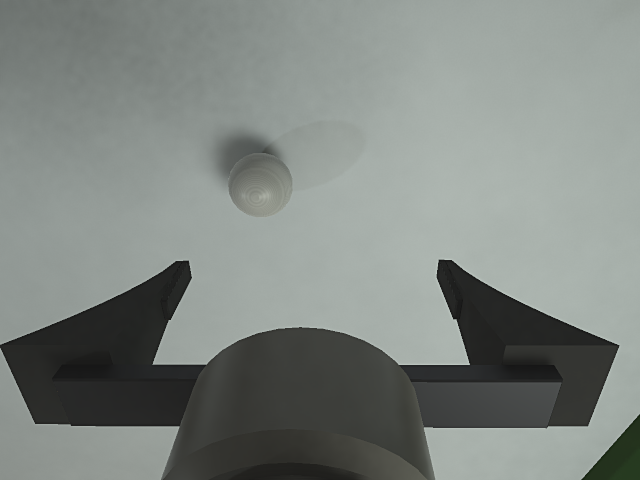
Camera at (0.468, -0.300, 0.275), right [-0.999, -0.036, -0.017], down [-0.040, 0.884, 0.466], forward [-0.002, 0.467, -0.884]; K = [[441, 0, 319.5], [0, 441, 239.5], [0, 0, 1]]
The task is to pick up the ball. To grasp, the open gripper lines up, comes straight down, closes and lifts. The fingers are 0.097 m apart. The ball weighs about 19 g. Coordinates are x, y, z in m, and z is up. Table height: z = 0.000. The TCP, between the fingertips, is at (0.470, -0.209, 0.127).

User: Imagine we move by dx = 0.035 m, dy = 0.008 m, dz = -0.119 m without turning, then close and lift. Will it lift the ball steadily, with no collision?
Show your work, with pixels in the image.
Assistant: Open fingertips: (188, 180) and (339, 179)
Their height above the table: 0.008 m
Way in: clear.
The fingers overlap it by 0.032 m from their tips.
Width at the pads: 0.039 m
Once gripped, the pads press on it head-on.
Weight: about 19 g
Center of mass: (260, 185), 0.001 m horizontally from the middle of where it's gripped
The pads can hold that.
Answer: Yes

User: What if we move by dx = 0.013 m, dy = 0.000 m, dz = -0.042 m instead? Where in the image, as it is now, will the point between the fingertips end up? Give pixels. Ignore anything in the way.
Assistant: (287, 221)

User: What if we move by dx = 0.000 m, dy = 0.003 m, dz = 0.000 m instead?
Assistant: (314, 275)
